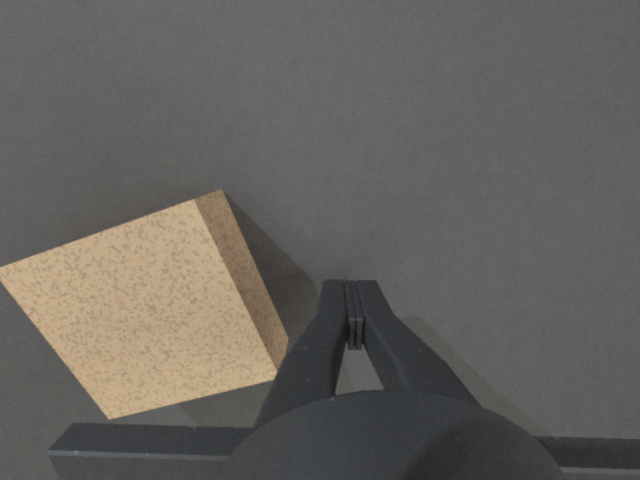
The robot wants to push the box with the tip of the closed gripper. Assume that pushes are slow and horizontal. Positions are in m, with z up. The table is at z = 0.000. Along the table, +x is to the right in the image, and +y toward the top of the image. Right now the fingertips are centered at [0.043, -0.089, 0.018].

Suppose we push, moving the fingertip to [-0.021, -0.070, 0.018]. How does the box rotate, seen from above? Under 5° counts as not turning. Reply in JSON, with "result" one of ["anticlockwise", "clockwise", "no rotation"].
{"result": "anticlockwise"}
